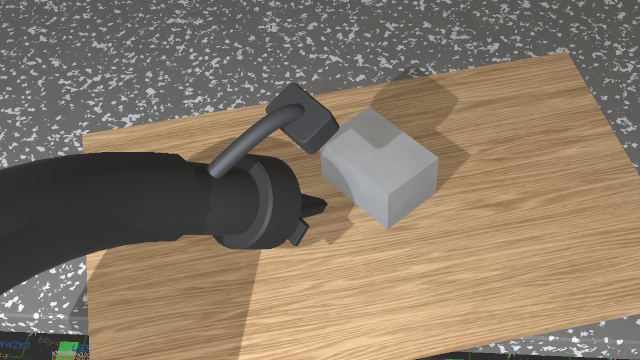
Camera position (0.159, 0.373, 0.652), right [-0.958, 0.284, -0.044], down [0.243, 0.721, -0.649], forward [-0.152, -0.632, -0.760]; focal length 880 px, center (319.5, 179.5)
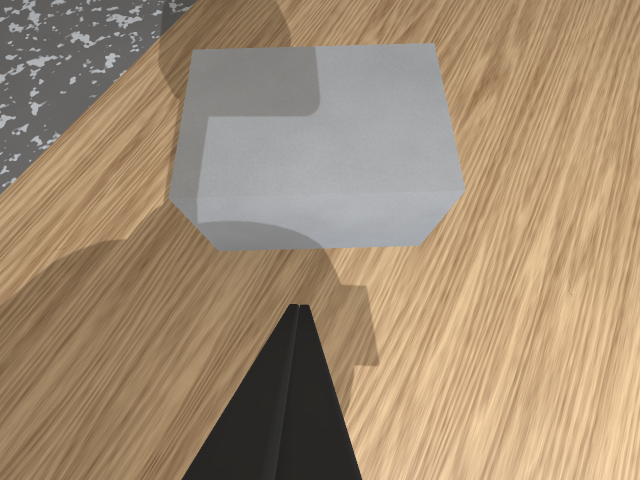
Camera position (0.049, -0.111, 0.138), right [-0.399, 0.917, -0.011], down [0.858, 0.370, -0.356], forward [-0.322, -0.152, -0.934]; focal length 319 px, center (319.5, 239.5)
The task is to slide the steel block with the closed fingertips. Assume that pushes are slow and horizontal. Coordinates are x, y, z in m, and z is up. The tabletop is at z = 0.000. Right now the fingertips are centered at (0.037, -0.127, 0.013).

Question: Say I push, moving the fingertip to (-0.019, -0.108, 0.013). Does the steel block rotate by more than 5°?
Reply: Yes.
